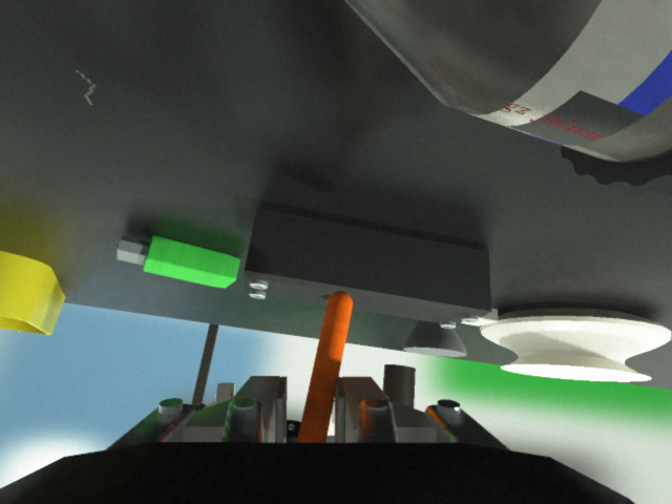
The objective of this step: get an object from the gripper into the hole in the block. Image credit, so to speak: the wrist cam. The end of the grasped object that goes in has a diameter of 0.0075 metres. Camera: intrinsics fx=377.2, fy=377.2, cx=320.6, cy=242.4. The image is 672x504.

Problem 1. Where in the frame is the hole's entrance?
[333, 298]
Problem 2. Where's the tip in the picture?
[342, 291]
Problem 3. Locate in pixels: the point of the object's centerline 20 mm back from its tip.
[328, 360]
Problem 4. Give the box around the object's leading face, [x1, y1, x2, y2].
[336, 290, 347, 293]
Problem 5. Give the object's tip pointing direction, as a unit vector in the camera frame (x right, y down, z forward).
[0.22, -0.92, 0.32]
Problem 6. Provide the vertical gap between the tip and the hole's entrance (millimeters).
4.0
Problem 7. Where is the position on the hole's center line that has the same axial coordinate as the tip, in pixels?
[332, 308]
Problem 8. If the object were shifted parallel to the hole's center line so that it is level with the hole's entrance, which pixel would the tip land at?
[343, 279]
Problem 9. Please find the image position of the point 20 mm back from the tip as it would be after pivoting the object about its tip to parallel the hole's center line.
[335, 361]
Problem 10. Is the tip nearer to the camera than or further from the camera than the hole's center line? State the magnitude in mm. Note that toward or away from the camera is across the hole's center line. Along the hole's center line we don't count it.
26.6 mm nearer
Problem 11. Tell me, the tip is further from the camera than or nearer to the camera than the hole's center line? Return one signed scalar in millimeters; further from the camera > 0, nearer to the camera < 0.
-26.6
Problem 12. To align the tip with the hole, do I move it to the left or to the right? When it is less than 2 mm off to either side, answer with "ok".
left
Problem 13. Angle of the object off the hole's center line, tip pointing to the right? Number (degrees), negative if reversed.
+6
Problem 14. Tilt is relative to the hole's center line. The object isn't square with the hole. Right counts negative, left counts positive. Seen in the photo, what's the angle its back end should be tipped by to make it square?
-6°
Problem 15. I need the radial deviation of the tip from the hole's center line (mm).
26.7
